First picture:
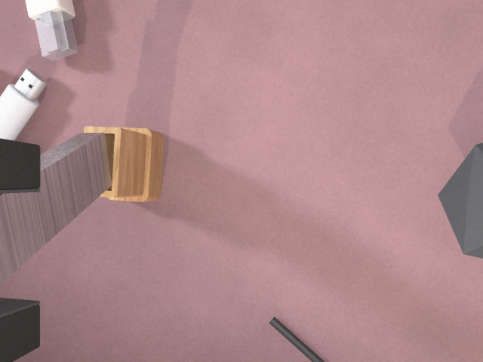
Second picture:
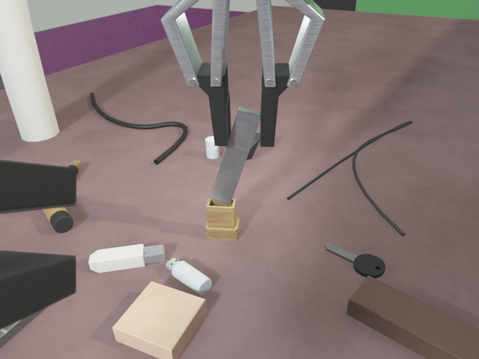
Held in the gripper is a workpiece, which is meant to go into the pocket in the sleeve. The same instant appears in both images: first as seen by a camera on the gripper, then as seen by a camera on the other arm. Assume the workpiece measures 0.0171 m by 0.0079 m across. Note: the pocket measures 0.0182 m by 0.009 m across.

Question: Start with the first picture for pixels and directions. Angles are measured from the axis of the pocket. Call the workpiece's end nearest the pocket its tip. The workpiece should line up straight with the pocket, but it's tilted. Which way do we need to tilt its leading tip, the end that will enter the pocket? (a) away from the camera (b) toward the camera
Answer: b

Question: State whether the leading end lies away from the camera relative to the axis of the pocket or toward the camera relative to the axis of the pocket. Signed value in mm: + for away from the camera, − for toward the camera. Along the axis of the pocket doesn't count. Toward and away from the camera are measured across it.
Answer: -0.4

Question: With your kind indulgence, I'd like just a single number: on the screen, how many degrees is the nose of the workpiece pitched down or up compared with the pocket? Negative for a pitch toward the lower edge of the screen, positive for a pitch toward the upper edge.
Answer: +19°

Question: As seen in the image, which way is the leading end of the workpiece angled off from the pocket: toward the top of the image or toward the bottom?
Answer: top

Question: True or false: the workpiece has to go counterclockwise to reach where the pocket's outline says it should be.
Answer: False.

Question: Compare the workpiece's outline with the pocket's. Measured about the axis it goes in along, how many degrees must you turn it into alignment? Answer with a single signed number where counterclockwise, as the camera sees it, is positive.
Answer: -3 degrees
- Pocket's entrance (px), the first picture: (100, 161)
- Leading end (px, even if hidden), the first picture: (96, 158)
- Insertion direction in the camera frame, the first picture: [0.22, 0.01, 0.97]
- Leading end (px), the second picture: (220, 199)
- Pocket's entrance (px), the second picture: (221, 202)
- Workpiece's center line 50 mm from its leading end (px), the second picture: (239, 143)
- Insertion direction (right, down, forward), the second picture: [0.04, 0.85, 0.52]
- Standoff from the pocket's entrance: 3.1 mm
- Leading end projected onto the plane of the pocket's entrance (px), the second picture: (220, 202)
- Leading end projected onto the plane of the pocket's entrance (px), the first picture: (101, 159)
